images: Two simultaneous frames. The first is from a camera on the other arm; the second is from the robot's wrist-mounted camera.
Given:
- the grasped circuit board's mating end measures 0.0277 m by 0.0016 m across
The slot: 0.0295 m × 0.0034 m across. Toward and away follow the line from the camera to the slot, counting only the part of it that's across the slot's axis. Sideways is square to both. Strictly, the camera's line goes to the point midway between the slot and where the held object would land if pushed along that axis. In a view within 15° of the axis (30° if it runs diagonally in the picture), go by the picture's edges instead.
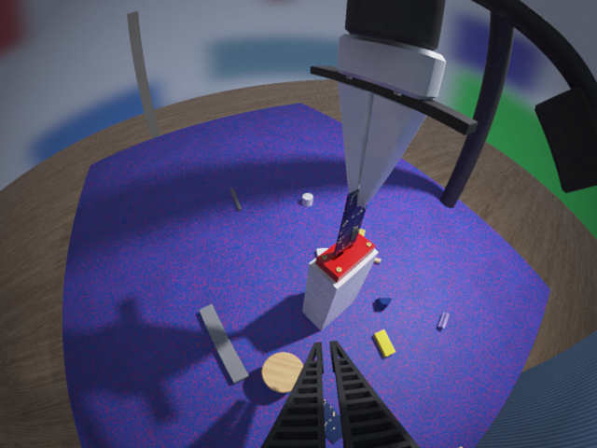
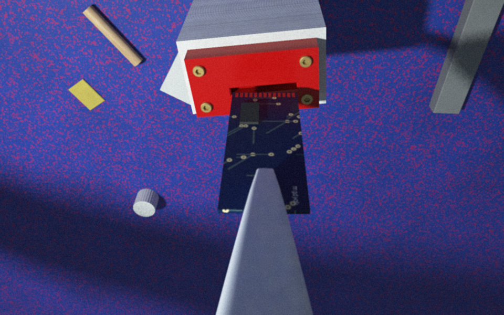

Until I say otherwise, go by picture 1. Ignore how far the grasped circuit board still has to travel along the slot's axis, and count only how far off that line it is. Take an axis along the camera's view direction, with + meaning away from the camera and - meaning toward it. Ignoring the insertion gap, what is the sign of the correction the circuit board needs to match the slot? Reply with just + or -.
+
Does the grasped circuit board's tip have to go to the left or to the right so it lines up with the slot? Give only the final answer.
Left
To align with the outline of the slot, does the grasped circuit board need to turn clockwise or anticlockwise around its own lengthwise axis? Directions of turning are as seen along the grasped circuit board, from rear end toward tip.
Anticlockwise
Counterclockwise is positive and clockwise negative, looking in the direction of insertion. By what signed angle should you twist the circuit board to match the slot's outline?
+5°
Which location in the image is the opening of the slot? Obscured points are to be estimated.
(342, 251)
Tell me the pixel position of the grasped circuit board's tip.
(344, 248)
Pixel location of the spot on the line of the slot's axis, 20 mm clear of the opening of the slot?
(346, 237)
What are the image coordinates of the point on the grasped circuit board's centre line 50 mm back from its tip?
(356, 208)
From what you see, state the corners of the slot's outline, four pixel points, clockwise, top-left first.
(331, 258), (350, 243), (353, 245), (333, 260)
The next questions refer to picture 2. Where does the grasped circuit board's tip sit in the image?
(264, 94)
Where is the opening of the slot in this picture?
(263, 89)
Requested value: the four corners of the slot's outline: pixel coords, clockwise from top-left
(230, 88), (296, 83), (297, 90), (231, 95)
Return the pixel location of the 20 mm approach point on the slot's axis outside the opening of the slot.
(263, 113)
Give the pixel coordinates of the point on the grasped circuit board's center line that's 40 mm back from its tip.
(264, 151)
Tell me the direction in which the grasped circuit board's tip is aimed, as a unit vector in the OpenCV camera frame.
[0.03, -0.63, 0.78]
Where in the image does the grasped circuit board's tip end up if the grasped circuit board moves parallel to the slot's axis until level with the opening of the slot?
(264, 86)
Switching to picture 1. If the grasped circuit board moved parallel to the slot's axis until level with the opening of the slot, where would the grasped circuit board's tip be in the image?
(343, 253)
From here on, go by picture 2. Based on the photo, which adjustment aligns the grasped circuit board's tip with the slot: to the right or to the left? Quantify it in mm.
Left, 0.5 mm
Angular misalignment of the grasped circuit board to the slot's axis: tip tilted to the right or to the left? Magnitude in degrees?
0 deg
